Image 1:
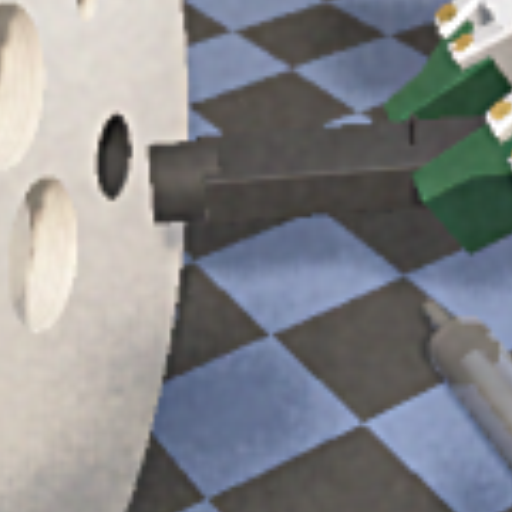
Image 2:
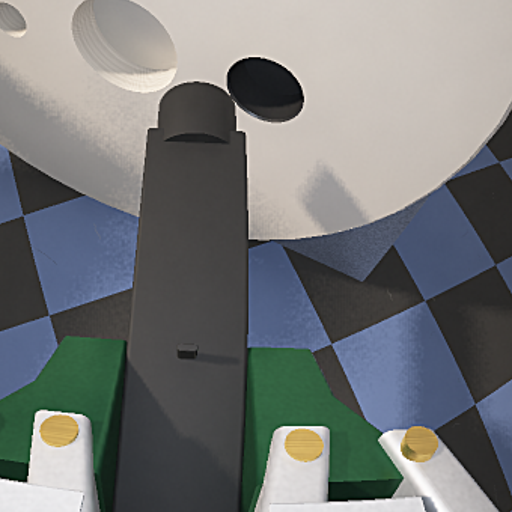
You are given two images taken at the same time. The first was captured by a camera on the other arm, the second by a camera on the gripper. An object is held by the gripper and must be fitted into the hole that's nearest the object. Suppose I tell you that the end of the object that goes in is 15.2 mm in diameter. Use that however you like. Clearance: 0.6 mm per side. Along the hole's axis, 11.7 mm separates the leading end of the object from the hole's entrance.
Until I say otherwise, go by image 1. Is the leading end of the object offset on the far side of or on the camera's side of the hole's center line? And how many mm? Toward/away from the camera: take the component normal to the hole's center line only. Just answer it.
9.0 mm to the camera's side

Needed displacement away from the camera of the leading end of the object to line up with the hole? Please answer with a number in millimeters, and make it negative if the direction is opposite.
9.0

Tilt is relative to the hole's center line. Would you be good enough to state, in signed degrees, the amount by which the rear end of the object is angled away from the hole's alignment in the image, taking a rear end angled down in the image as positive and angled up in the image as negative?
-9°

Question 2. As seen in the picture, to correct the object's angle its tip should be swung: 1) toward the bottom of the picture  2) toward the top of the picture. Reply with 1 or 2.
2

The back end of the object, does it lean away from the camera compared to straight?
Yes

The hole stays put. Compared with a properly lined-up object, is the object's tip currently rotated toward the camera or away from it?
The tip is rotated 22° toward the camera.
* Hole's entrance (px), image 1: (114, 156)
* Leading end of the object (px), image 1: (150, 184)
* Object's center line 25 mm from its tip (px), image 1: (281, 173)
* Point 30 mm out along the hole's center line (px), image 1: (258, 165)
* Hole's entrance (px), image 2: (264, 91)
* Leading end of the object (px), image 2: (197, 106)
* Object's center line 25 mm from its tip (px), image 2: (193, 216)
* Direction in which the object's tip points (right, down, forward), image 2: [0.08, -0.93, 0.37]
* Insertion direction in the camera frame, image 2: [0.47, -0.80, 0.37]
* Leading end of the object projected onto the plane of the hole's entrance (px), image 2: (219, 73)
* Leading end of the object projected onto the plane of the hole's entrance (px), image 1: (94, 180)
